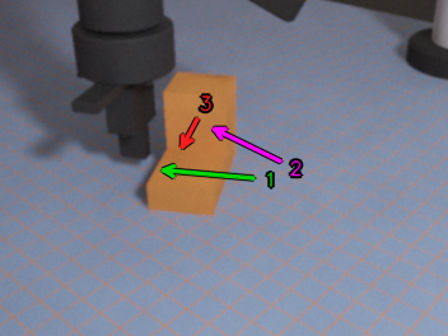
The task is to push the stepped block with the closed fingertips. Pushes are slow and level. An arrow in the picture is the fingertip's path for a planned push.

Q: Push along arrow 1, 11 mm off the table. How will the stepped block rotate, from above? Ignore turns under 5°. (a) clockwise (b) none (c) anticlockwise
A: a
